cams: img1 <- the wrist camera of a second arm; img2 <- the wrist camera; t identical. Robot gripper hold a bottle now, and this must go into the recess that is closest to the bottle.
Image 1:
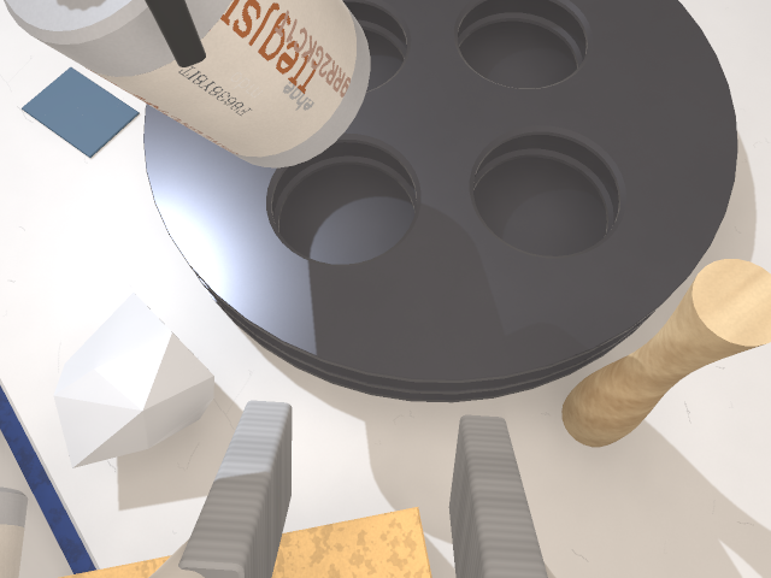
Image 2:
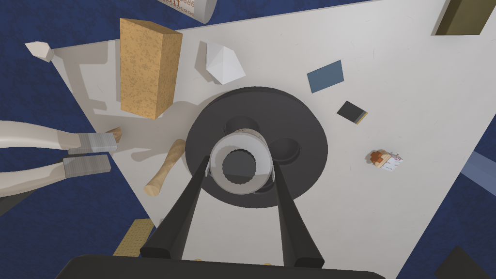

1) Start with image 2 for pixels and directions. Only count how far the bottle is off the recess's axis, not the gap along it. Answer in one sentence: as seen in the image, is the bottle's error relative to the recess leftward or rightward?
Its error is rightward.
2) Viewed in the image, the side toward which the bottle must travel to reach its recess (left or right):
Left
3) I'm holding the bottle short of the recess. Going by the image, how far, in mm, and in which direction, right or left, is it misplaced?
8.9 mm, right
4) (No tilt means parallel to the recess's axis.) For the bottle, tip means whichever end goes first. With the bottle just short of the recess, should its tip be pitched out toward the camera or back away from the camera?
Out toward the camera
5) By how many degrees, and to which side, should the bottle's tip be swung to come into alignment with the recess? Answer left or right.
3.8 degrees, left
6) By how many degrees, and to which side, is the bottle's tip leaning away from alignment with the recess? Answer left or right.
3.8 degrees, right
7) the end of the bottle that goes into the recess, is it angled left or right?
right
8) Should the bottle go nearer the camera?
No
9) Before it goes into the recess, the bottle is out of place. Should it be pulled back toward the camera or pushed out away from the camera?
Pushed out
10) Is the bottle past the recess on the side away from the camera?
No
